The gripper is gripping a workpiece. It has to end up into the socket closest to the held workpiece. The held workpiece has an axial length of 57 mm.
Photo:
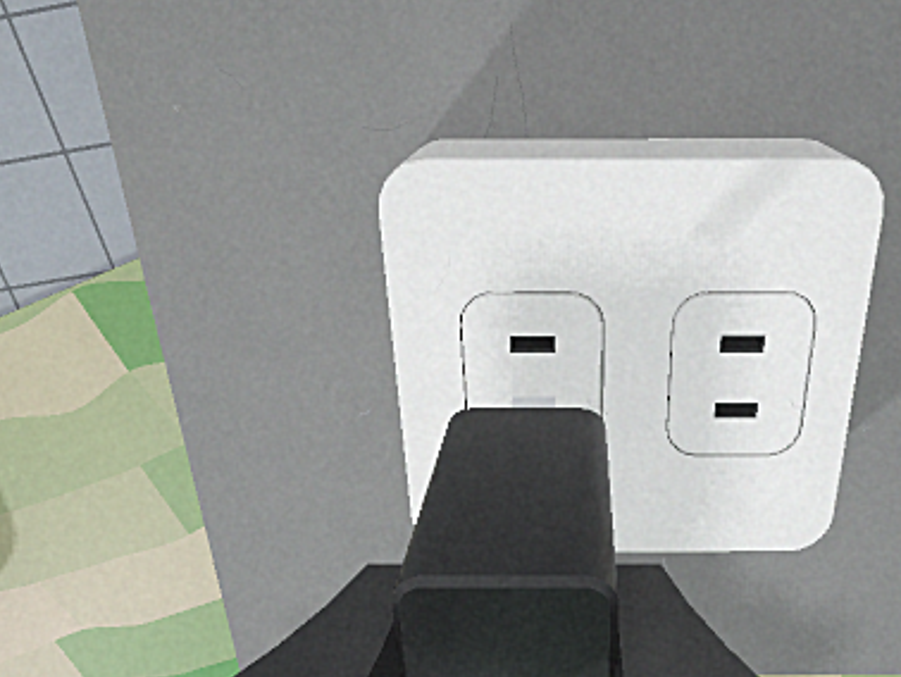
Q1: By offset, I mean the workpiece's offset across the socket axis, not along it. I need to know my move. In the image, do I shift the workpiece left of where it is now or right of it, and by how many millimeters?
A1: Left of it, 1.3 mm
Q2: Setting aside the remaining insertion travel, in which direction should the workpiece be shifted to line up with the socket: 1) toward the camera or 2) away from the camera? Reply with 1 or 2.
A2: 2
